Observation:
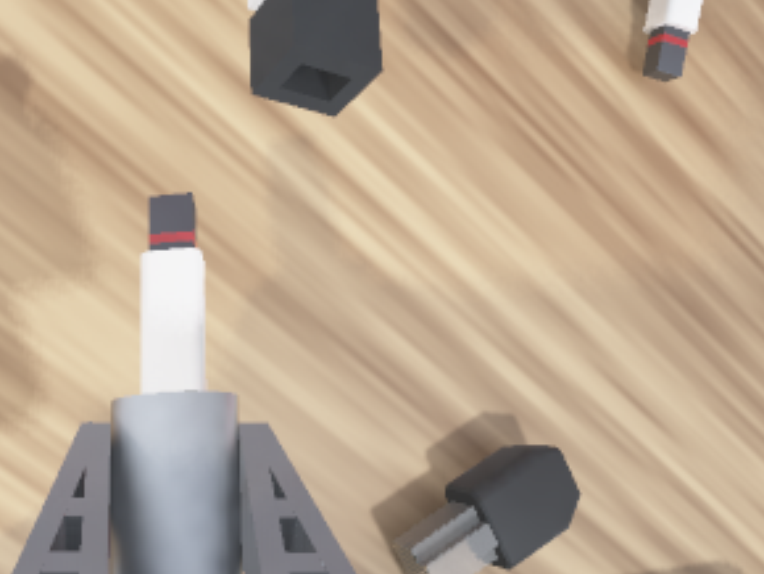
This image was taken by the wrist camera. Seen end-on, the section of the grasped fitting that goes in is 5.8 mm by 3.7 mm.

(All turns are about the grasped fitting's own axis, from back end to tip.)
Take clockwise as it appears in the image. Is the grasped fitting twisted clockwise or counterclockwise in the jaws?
Counterclockwise
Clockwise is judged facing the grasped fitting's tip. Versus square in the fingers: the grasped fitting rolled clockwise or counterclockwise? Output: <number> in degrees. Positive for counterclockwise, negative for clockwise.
-11
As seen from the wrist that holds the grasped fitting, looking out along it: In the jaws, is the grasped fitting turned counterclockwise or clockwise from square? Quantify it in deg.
Counterclockwise, 11 degrees
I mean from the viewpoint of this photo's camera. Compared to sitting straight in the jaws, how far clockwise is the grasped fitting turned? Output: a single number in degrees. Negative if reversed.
-11
